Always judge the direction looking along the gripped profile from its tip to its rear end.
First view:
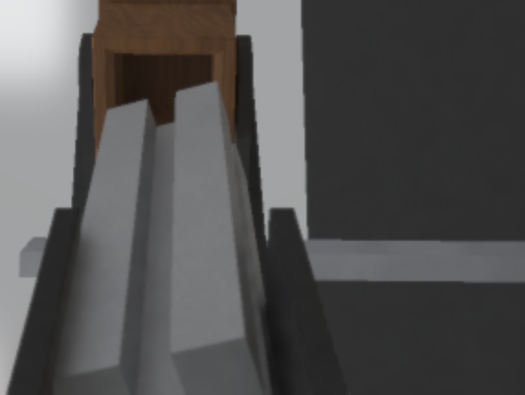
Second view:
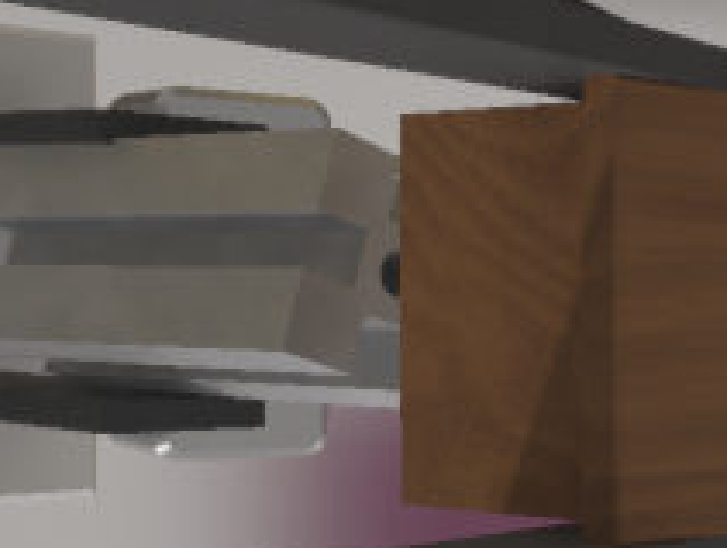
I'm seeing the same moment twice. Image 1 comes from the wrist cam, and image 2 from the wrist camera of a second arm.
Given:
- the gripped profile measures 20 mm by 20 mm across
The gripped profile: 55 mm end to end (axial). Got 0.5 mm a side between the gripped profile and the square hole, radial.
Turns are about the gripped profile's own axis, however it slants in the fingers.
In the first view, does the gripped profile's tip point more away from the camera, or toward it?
away
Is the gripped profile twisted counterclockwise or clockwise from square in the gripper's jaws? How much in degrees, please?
clockwise, 17°
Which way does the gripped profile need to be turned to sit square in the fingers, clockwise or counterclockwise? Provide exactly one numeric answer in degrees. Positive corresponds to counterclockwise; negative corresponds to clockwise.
+17
